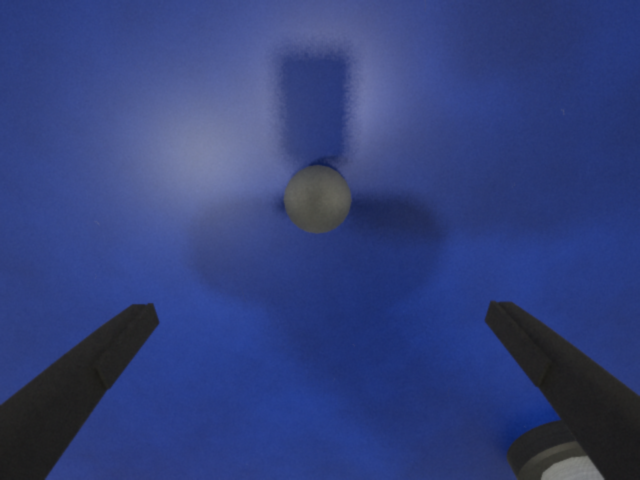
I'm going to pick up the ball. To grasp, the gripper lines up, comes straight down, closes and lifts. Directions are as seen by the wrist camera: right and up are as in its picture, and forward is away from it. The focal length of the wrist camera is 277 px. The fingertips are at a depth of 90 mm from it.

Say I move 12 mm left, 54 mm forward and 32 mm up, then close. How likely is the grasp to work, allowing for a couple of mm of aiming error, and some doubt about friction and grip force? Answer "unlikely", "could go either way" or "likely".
could go either way
